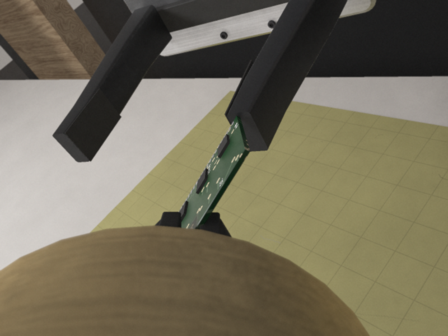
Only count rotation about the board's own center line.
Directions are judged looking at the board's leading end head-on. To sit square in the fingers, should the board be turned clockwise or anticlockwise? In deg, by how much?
clockwise, 30 deg
